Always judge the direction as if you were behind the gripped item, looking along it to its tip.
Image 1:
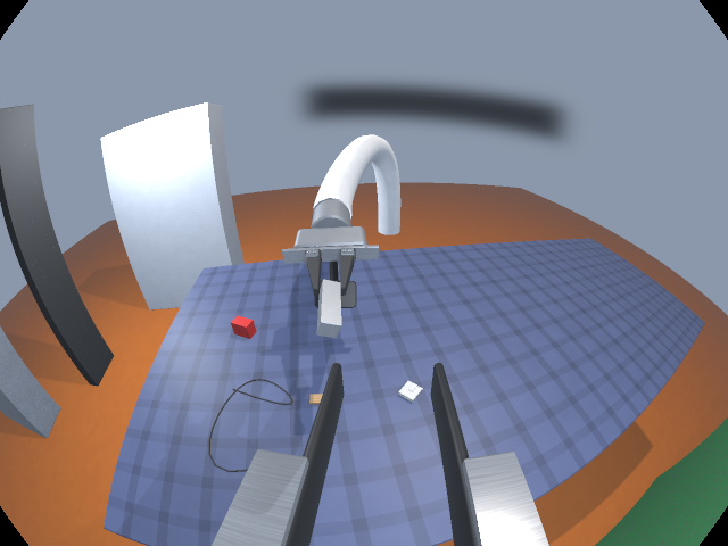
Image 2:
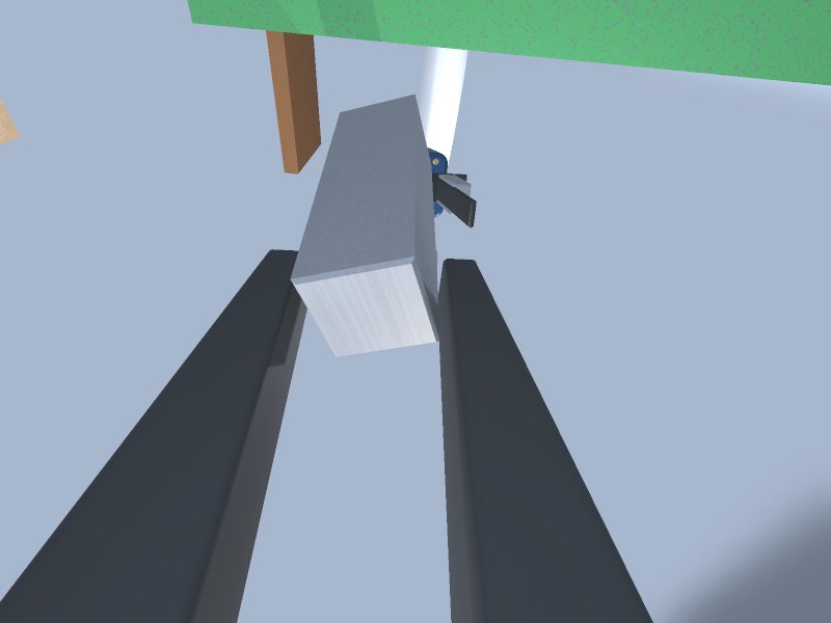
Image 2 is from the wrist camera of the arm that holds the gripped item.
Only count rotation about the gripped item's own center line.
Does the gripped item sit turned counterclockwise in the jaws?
yes

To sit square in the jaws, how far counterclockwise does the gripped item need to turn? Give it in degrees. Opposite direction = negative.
-17

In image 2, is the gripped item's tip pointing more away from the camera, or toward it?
away
